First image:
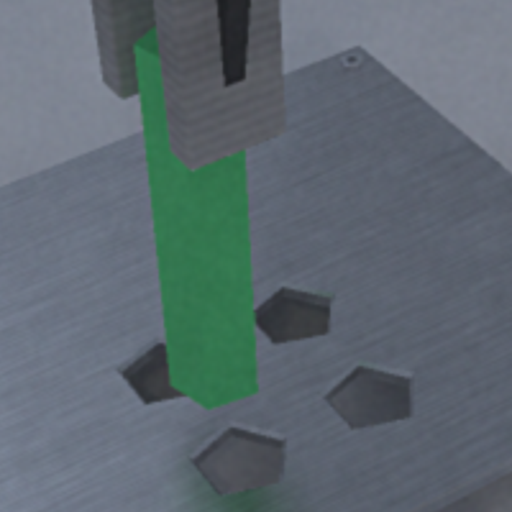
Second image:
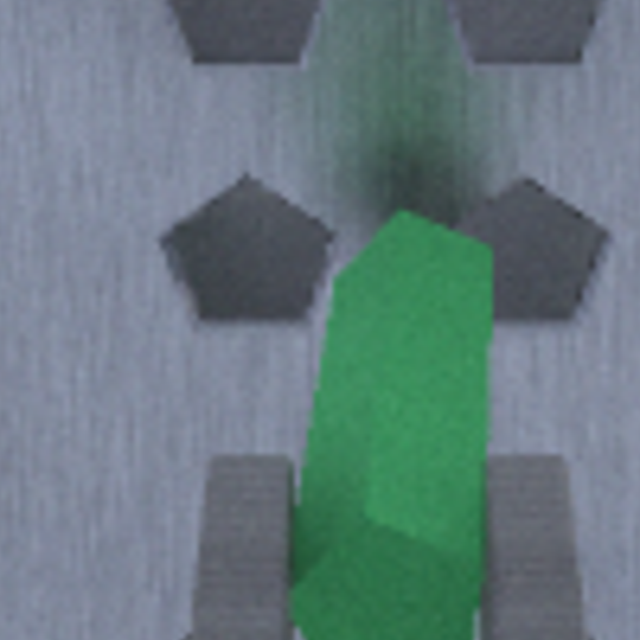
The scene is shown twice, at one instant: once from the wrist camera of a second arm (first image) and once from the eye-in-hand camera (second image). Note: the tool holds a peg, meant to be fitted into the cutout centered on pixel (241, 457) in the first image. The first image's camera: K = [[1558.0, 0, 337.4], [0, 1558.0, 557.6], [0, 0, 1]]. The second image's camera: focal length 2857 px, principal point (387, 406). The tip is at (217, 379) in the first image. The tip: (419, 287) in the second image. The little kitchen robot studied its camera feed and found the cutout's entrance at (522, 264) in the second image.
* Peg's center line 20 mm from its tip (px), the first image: (209, 276)
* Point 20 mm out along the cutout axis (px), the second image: (532, 366)
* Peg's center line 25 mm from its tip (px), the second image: (408, 409)
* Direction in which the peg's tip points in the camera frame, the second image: [0.05, -0.41, 0.91]
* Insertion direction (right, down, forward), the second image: [0.00, -0.46, 0.89]
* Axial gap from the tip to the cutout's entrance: 8.7 mm
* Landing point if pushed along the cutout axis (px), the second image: (418, 245)
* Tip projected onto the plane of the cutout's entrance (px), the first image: (221, 418)
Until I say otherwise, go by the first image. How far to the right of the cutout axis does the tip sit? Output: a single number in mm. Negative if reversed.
-2.4
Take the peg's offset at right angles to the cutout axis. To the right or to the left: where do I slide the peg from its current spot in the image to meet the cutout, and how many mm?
To the right, 2.4 mm
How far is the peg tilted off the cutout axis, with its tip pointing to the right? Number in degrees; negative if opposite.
-2
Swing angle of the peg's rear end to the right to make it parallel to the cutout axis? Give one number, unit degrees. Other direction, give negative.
-2
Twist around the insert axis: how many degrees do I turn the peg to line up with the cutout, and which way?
13°, clockwise
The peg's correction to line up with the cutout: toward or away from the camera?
Toward
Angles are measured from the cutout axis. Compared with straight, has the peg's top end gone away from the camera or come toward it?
Away
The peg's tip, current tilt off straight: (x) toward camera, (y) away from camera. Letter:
x
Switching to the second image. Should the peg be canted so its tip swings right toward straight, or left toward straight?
Left
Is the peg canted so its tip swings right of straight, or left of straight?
Right
